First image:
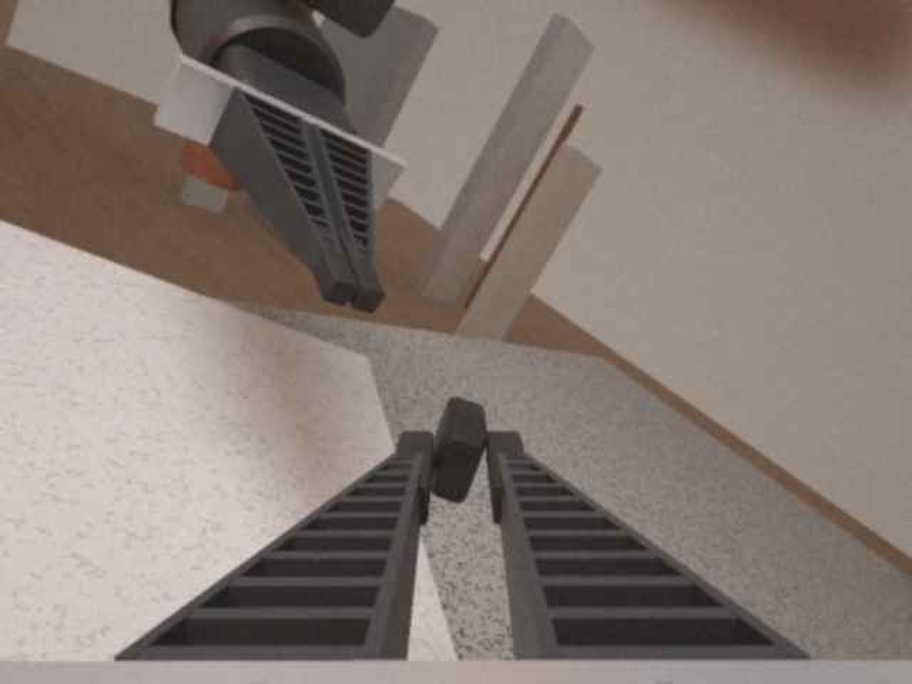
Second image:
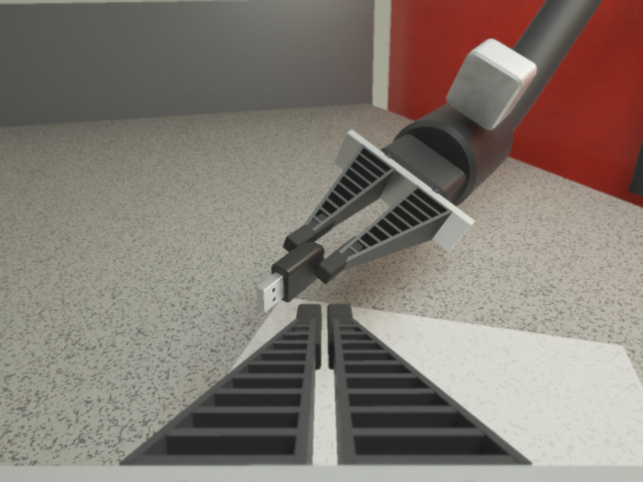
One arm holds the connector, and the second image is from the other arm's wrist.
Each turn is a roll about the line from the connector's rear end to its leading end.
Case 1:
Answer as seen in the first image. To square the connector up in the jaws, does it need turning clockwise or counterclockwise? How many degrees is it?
Counterclockwise, 19°
